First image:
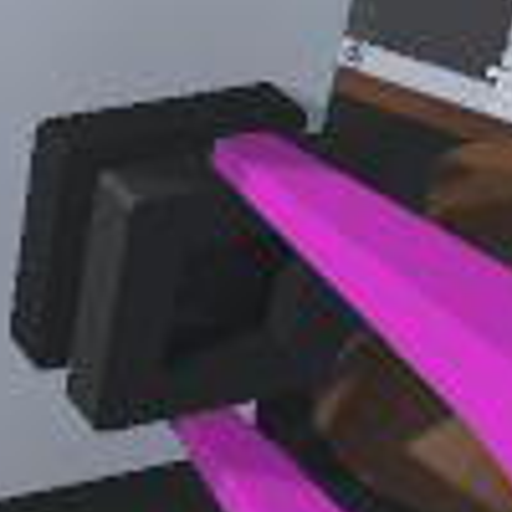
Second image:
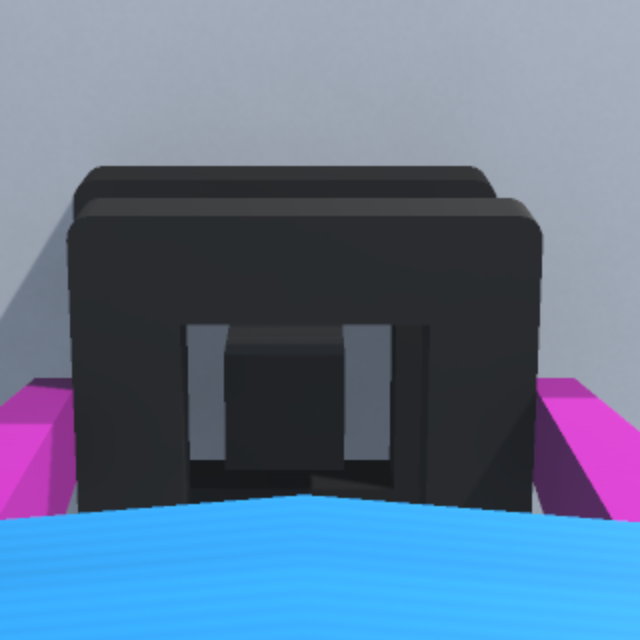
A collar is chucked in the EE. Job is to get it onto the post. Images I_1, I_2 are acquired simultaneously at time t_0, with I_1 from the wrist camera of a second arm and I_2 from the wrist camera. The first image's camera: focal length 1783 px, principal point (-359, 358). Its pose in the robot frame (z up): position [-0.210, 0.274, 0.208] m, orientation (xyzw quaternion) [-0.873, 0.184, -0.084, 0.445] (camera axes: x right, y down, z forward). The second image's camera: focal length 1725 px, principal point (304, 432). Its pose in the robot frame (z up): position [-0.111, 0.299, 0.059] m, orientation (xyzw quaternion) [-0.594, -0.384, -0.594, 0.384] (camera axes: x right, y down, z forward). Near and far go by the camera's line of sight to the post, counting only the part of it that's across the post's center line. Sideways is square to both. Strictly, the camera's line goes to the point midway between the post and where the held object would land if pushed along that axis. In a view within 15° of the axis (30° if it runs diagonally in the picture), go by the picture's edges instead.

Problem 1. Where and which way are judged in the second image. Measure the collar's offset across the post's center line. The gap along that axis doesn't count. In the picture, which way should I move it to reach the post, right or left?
left

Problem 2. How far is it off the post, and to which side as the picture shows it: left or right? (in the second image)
2 mm to the right

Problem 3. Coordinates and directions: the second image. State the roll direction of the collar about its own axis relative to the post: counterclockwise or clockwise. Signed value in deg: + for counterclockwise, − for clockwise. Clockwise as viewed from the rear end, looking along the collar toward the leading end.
0.0

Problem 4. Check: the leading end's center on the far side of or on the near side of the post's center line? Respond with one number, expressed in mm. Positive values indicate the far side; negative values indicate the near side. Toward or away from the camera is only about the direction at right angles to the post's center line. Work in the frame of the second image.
0

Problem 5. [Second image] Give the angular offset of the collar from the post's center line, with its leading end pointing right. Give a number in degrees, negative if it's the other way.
0.0

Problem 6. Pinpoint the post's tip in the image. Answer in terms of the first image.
(200, 276)

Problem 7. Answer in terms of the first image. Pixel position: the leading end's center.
(202, 266)

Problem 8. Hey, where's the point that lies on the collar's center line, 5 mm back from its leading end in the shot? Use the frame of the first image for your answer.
(220, 283)

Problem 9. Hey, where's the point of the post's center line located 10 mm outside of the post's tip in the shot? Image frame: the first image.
(236, 311)

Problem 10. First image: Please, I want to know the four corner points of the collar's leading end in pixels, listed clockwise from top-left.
(98, 169), (351, 124), (295, 351), (62, 399)

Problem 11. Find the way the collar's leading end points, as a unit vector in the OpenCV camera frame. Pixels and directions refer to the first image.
[-0.28, -0.56, 0.78]

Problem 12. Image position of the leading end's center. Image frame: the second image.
(304, 413)

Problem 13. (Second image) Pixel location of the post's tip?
(284, 413)

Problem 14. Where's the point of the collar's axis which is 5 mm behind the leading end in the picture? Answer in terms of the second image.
(304, 428)

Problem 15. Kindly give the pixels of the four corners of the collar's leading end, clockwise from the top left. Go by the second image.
(79, 197), (530, 197), (513, 613), (95, 613)

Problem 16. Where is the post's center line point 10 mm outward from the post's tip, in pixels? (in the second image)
(283, 445)

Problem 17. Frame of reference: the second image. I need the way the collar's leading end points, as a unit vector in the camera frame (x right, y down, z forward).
[0.00, -0.30, 0.95]

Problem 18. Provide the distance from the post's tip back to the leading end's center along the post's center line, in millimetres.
0 mm

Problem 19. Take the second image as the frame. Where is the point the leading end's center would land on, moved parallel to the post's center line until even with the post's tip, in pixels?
(304, 412)

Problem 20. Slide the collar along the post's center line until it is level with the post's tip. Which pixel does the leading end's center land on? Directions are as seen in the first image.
(202, 265)

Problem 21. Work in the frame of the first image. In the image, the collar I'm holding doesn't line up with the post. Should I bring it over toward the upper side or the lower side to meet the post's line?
lower
